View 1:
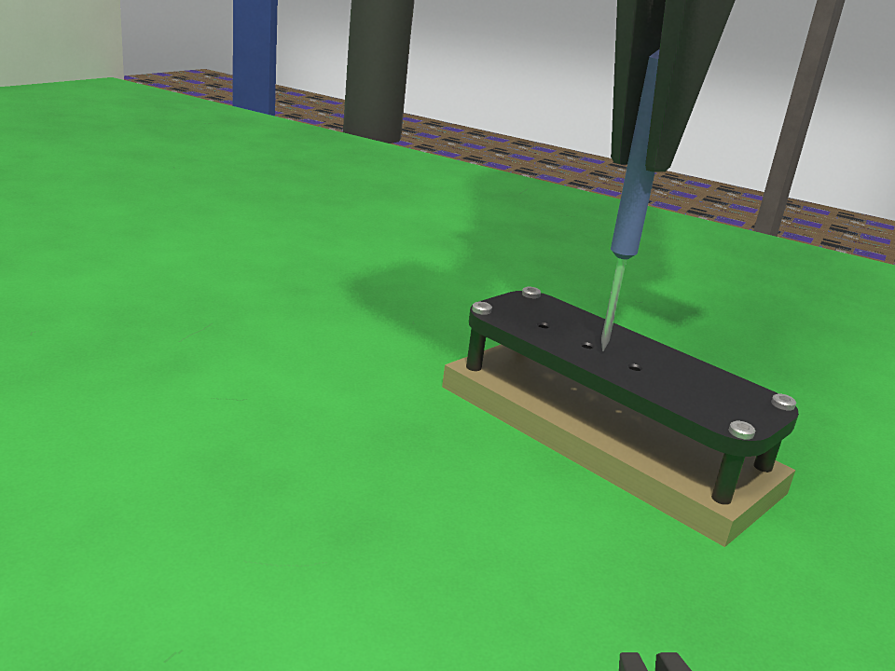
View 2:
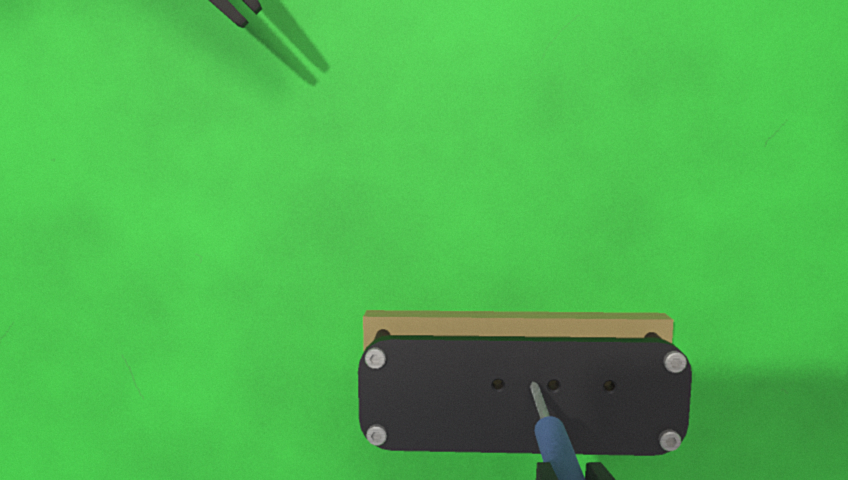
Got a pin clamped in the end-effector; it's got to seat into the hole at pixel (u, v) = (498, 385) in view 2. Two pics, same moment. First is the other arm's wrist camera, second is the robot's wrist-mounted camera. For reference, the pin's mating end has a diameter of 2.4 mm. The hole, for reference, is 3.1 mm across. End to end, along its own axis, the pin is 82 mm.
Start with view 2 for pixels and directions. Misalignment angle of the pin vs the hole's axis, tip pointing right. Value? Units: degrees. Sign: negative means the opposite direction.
0
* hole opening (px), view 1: (635, 367)
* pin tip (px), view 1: (602, 351)
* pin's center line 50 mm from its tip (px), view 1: (639, 178)
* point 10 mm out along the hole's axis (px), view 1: (642, 335)
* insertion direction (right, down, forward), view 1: [-0.11, 0.90, 0.42]
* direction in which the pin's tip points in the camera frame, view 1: [-0.11, 0.90, 0.42]
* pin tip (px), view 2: (532, 382)
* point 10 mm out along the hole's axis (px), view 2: (500, 399)
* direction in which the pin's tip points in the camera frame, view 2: [0.04, -0.16, 0.99]
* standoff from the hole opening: 1.3 mm
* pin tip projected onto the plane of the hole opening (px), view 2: (532, 380)
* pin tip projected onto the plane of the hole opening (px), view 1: (602, 355)
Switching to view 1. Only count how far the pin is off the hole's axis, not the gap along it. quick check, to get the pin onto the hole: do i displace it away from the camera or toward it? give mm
toward the camera, 3.3 mm
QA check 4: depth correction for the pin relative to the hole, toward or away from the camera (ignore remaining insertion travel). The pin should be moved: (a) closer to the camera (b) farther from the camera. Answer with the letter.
a
